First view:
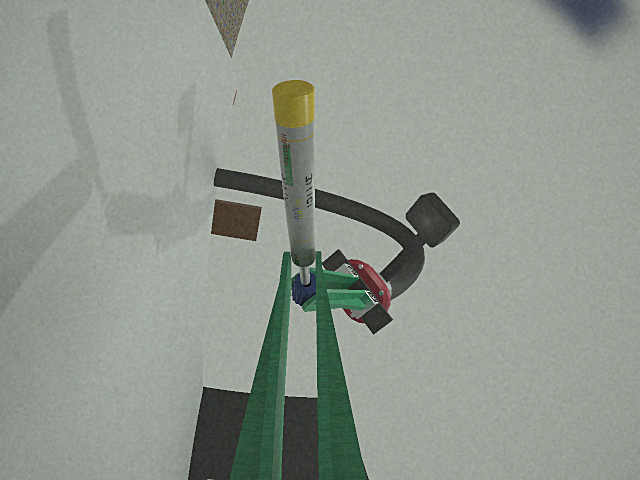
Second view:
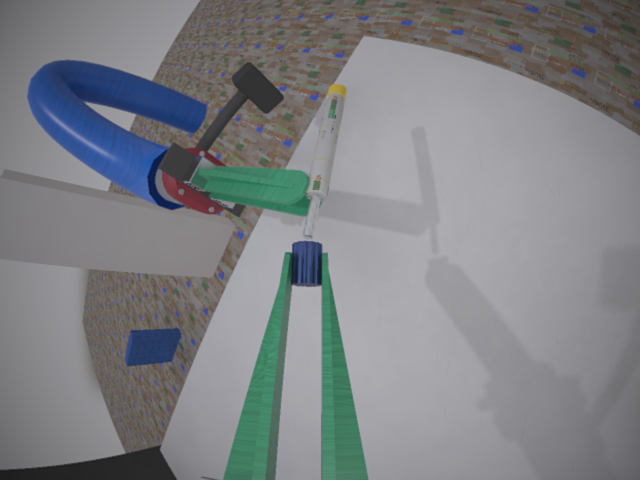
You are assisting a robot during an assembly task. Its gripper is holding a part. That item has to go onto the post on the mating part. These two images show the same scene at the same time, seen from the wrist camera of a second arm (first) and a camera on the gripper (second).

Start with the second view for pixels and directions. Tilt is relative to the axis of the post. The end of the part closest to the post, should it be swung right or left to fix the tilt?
It should be swung right.
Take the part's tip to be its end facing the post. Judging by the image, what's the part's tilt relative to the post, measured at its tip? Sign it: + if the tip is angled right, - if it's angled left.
-9°
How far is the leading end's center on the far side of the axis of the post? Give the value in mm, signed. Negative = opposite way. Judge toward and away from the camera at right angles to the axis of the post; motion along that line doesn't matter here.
-1.4
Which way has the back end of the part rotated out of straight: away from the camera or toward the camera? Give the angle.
Away from the camera, 4°
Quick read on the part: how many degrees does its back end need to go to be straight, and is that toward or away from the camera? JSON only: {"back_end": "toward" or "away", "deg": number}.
{"back_end": "toward", "deg": 4}
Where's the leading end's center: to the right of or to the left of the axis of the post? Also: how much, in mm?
right, 0.5 mm
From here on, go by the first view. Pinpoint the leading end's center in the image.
(306, 282)
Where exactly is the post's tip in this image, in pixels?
(305, 281)
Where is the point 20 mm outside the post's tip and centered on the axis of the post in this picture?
(306, 296)
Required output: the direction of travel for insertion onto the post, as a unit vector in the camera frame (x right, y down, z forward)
[0.00, -0.61, -0.79]
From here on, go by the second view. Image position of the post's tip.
(307, 237)
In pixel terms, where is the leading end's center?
(307, 244)
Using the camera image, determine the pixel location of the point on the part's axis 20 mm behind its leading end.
(306, 284)
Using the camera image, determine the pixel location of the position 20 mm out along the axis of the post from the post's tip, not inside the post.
(300, 275)
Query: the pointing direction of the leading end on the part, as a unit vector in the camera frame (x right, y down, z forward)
[0.01, -0.96, 0.27]
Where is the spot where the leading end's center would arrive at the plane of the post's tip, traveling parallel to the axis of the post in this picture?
(308, 237)
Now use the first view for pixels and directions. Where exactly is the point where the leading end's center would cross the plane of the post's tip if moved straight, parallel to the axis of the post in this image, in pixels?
(306, 279)
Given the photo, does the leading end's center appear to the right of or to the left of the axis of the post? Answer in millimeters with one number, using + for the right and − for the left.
0.8
